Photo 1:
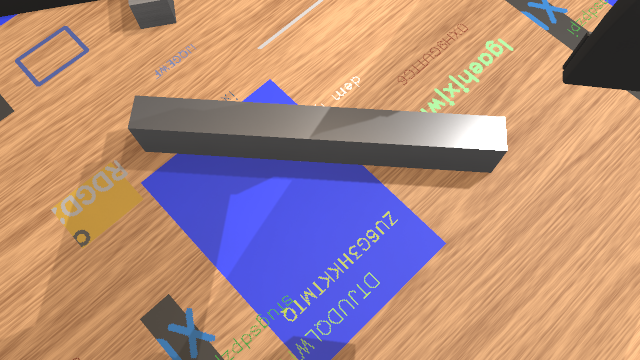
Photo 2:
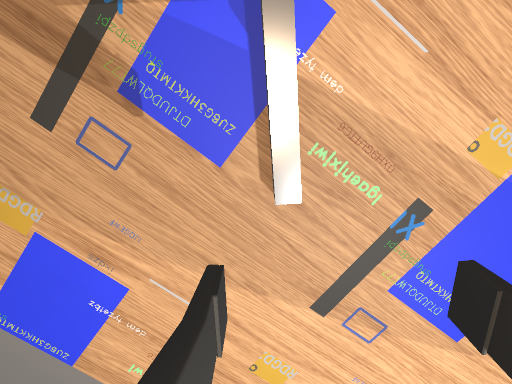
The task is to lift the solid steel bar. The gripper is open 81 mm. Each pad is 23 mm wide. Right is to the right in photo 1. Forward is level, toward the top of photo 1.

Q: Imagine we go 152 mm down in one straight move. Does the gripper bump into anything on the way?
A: Yes.
